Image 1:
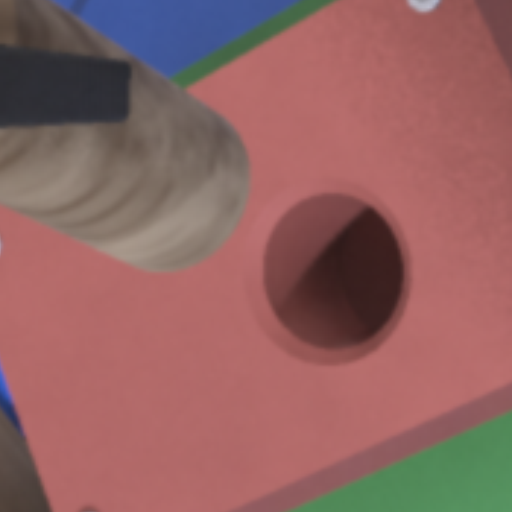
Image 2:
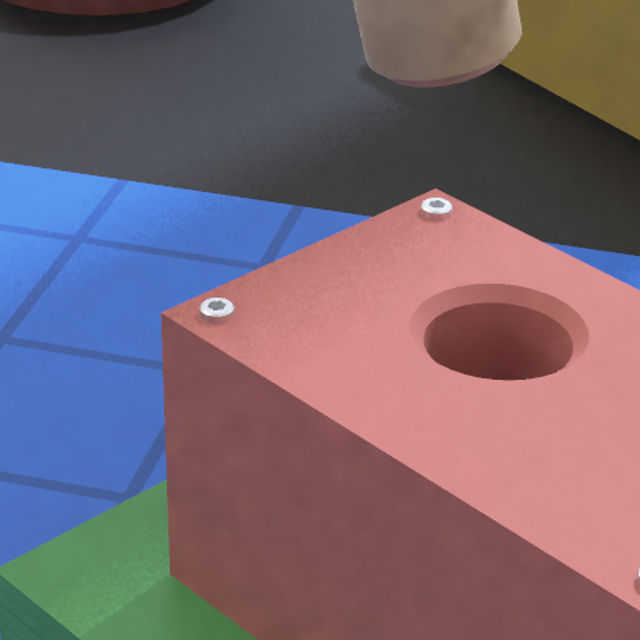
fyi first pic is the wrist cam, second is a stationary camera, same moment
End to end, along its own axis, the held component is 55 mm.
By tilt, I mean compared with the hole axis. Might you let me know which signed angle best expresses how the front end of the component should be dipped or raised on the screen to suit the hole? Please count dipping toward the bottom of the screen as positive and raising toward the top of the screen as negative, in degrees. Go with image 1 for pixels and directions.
-13°
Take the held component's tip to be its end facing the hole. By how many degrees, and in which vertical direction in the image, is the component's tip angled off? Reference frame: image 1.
13° down
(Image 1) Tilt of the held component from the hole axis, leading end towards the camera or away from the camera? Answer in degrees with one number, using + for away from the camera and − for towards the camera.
4
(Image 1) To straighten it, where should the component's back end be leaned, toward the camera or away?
It should be leaned away from the camera.
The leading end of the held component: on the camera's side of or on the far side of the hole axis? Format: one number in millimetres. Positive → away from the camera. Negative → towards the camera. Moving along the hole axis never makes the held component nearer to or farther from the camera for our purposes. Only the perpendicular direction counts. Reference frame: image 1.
-1.4
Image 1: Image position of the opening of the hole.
x=325, y=271
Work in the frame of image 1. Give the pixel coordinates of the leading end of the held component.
x=177, y=190
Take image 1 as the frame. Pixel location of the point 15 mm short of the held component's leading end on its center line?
x=116, y=155
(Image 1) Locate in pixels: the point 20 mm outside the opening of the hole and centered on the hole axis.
x=254, y=273
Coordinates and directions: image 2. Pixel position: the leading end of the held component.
x=446, y=57
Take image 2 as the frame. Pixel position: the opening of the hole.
x=499, y=330
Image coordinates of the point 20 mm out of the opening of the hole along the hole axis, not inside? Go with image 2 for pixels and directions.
x=509, y=202
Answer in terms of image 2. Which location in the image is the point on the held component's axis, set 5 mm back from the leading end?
x=439, y=20
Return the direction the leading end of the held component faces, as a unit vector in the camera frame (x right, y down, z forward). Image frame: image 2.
[0.19, 0.82, 0.55]
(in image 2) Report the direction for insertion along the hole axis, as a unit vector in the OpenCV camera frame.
[-0.04, 0.84, 0.54]
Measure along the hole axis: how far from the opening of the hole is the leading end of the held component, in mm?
41.5 mm
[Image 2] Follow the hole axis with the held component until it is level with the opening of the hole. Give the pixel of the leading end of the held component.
x=430, y=335
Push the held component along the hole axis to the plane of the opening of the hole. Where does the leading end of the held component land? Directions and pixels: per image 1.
x=334, y=197
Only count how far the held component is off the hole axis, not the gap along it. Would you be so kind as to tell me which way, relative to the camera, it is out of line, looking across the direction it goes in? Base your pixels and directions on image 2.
Toward the camera
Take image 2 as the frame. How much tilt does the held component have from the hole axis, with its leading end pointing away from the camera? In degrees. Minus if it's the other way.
2
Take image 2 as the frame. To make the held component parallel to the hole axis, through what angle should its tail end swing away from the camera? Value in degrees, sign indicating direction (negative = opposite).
2
